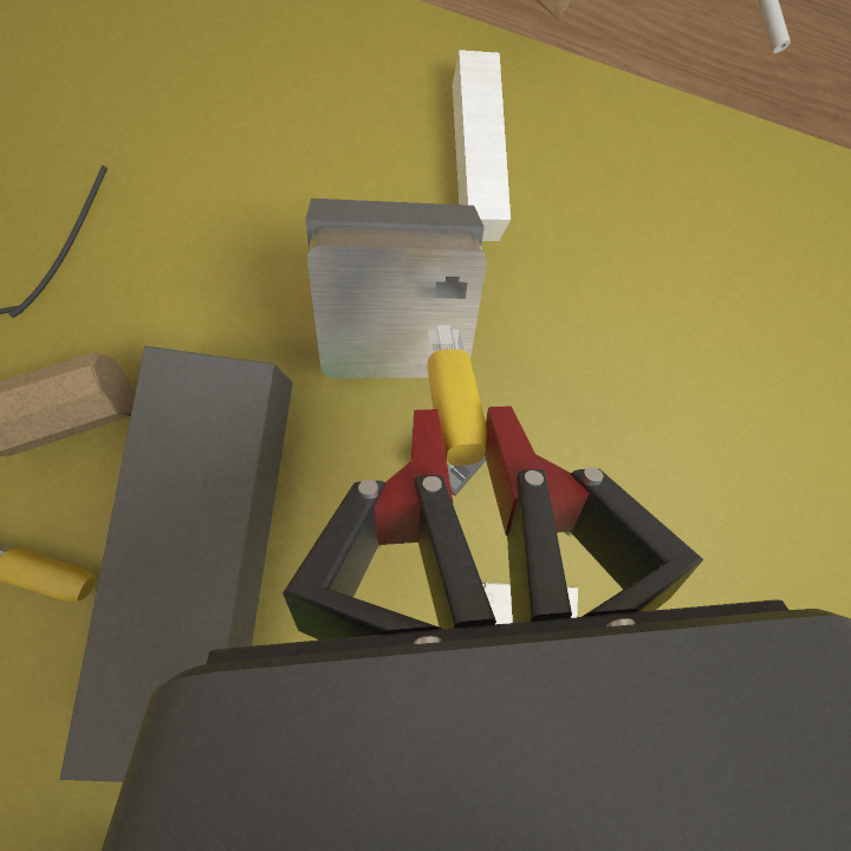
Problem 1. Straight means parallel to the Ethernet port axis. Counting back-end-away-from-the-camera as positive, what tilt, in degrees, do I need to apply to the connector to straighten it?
-5 degrees
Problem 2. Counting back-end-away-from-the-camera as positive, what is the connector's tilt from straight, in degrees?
5 degrees
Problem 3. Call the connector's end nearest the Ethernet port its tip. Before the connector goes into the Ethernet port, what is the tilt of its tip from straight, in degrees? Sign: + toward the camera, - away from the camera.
+5°
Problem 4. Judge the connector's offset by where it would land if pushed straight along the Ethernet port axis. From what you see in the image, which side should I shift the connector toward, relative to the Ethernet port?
The right
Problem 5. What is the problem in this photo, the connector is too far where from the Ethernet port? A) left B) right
A
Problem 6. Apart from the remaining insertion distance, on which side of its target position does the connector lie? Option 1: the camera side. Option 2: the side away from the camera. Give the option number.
2
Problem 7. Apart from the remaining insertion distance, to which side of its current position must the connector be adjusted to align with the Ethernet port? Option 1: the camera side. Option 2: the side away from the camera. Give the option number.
1
